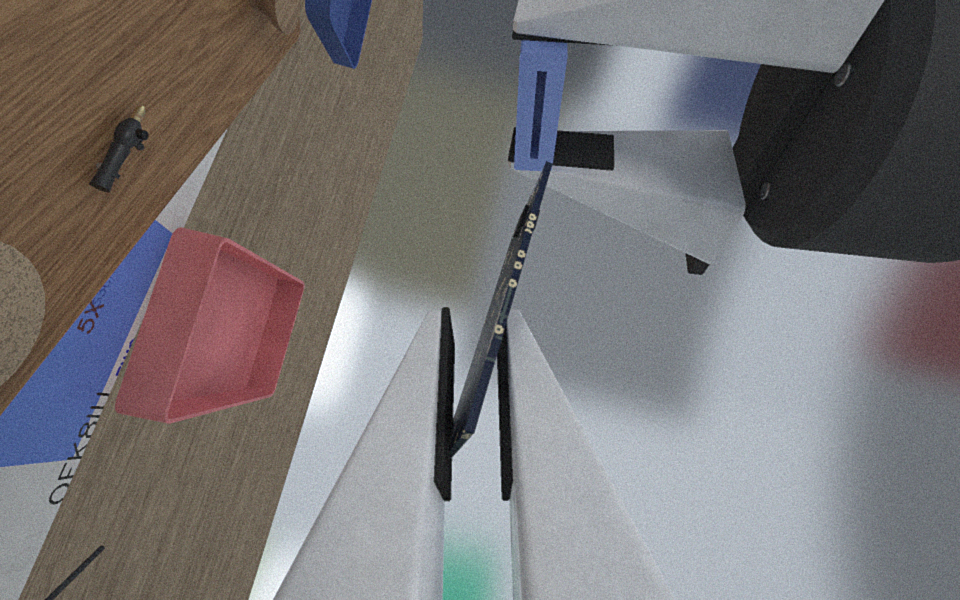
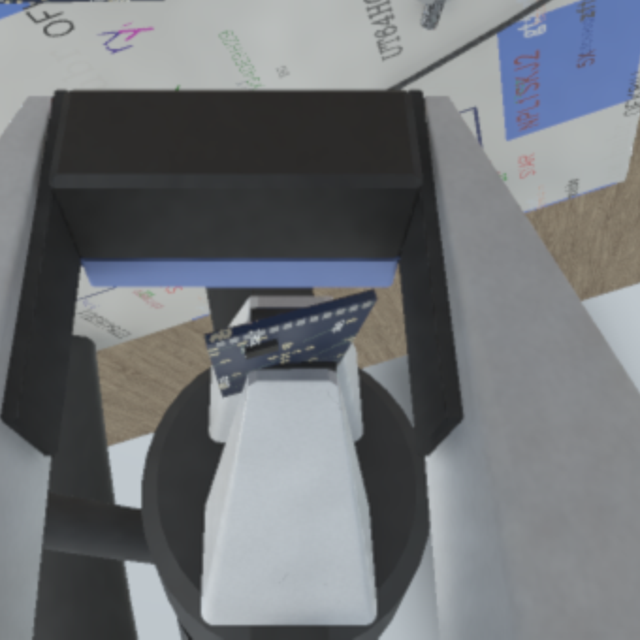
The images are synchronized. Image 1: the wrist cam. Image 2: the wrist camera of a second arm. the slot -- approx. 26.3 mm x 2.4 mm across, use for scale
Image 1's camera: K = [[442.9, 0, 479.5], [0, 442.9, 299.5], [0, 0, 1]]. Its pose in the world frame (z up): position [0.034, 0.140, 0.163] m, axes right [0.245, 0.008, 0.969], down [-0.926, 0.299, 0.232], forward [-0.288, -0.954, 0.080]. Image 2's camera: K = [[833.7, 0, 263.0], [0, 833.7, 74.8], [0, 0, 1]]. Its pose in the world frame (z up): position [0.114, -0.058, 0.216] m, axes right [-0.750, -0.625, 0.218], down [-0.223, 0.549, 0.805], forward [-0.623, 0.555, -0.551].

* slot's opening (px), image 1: [537, 118]
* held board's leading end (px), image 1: [531, 199]
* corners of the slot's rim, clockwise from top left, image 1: [537, 71], [547, 71], [537, 158], [529, 158]
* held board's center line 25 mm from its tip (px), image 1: [508, 275]
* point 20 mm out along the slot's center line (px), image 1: [535, 167]
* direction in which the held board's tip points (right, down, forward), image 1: [0.27, -0.80, 0.54]
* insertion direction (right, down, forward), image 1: [0.10, -0.83, 0.55]
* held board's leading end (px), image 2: [291, 316]
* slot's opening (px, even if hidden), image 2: [241, 241]
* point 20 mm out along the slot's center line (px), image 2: [244, 306]
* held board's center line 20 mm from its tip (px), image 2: [287, 340]
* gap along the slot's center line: 24.2 mm
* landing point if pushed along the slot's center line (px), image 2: [297, 240]
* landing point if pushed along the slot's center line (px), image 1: [534, 139]

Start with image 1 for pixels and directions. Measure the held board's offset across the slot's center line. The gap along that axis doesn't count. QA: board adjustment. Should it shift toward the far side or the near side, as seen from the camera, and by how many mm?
Near side, 6.6 mm

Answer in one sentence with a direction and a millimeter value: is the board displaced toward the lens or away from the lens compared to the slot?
It is displaced 6.6 mm away from the lens.

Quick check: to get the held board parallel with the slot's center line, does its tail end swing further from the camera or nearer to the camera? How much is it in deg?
further, 1°

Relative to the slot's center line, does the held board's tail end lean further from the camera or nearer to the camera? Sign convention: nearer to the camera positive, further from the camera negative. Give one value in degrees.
1

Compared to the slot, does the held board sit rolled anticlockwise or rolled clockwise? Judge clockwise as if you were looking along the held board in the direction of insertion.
clockwise

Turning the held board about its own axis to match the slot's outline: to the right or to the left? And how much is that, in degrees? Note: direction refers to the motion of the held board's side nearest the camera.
left, 15°

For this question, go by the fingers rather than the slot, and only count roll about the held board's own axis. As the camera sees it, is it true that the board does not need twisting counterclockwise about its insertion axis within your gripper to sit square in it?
No

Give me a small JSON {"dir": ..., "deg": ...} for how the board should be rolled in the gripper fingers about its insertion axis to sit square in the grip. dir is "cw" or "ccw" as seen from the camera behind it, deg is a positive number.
{"dir": "ccw", "deg": 15}
